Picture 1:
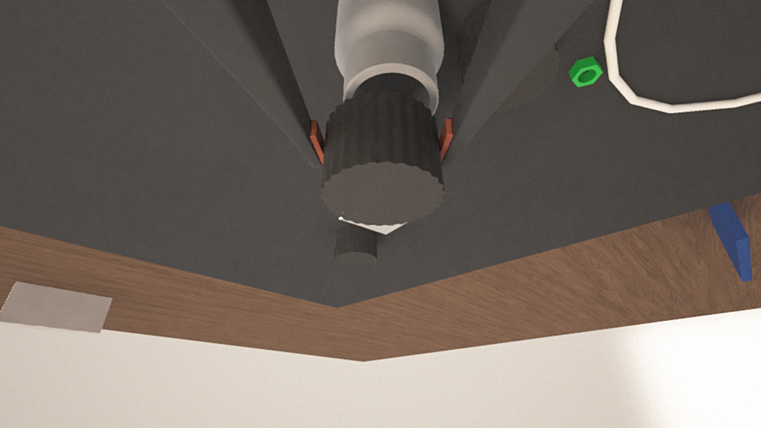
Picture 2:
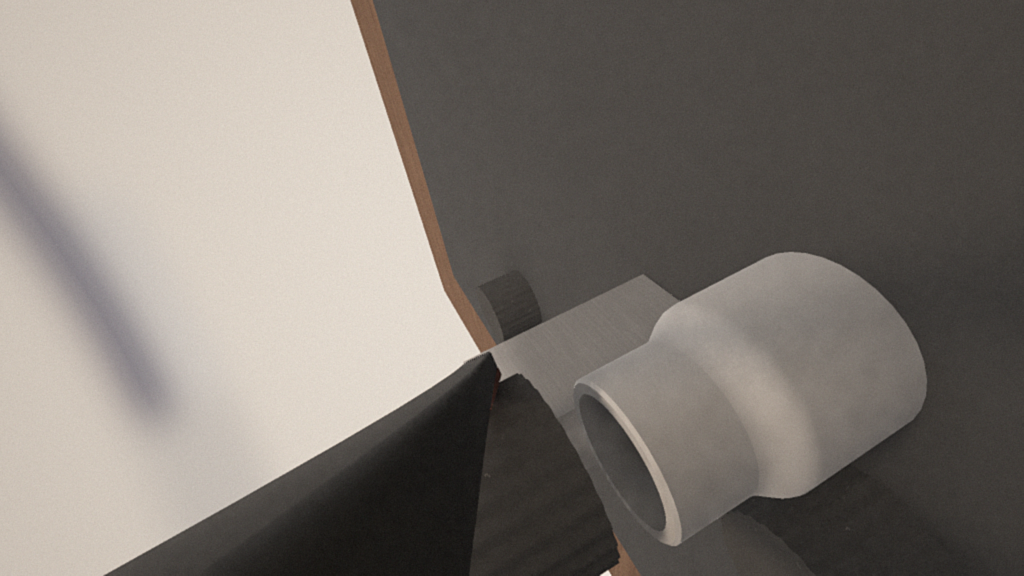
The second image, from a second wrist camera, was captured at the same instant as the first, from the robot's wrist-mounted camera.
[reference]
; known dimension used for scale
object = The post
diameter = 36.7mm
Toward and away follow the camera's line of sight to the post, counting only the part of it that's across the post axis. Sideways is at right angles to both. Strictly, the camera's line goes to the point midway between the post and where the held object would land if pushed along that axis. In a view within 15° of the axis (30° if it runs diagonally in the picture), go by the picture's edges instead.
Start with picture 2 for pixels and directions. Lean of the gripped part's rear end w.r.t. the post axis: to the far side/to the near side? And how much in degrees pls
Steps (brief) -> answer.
If it were straight, the gripped part would be seen about 80° from end-on
It's seen about 81° from end-on
Its rear end leans 81 - 80 = 1° to the far side, so its leading end points to the near side
Final answer: far side, 1°
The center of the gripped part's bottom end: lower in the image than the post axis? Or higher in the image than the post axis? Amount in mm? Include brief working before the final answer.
Leading end at (561, 463), post at (618, 460)
Gap along the axis ≈ 10.5 mm
Pushed straight on, it lands at (602, 439)
Its miss has a component of 25.6 px toward the top of the picture
Scale that way ≈ 5.04 px/mm
Offset = 25.6 / 5.04 = 5.1 mm
Final answer: higher, 5.1 mm
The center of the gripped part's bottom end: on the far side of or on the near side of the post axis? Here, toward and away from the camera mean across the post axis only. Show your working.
Picture 2: leading end at (561, 463), post at (618, 460)
Picture 1: leading end at (381, 133), post at (390, 104)
Let g be the gap along the axis, d the offset away from picture 2's camera, and s the offset downward in picture 2
s ≈ -5.1 mm
In picture 2 it looks 10.7 mm out along the axis: 0.97 g + 0.26 d + 0.01 s = 10.7
In picture 1 it looks 10.3 mm out along the axis: 0.7 g + 0.67 d - 0.24 s = 10.3
Solving: g = 10.4 mm, d = 2.7 mm
Final answer: far side
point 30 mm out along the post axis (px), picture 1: (392, 167)
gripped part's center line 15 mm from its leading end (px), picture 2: (498, 499)
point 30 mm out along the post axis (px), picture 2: (489, 535)
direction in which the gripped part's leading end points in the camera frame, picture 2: [0.88, -0.41, 0.23]
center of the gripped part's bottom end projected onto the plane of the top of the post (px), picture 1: (381, 112)
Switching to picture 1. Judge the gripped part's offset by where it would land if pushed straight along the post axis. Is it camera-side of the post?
No.
